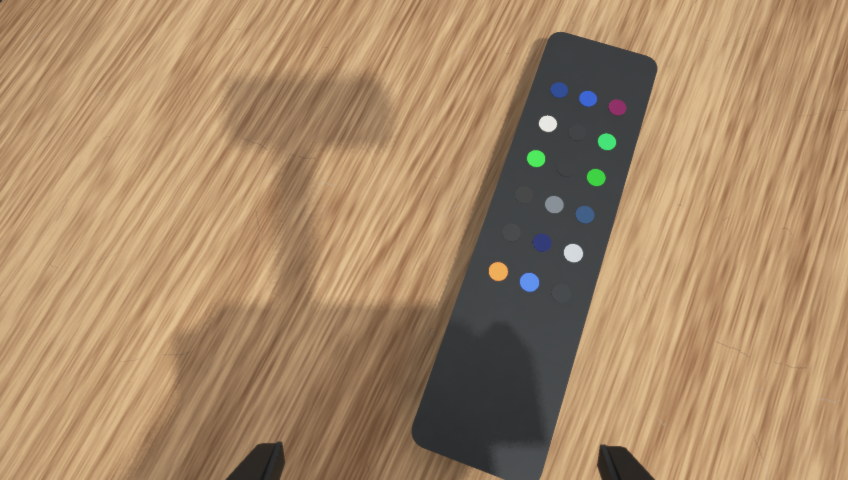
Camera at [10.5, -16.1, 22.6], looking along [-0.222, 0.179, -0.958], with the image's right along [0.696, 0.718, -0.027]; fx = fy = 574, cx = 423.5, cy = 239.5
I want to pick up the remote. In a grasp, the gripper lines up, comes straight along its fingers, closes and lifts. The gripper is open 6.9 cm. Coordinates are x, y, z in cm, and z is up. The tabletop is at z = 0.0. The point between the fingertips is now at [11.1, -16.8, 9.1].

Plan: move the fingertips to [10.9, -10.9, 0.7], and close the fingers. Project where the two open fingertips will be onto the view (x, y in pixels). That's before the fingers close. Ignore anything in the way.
[455, 317] and [638, 317]

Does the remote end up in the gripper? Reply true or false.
false
